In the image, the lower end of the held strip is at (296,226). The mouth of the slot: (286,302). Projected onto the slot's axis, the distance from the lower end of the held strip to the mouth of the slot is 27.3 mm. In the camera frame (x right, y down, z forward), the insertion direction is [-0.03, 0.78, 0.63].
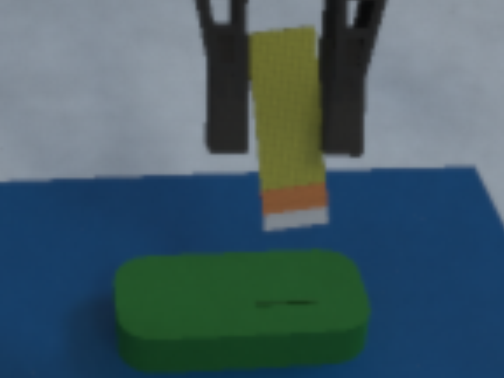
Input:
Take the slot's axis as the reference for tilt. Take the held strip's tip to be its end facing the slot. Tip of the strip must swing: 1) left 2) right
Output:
1

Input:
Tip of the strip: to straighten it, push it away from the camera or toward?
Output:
Away

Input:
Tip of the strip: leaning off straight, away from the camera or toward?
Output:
Toward

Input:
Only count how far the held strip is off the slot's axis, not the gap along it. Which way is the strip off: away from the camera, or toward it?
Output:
toward

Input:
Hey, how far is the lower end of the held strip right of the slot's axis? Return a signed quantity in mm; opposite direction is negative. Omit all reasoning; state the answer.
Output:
0.5
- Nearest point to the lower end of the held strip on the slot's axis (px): (295,212)
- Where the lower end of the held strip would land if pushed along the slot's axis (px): (287,316)
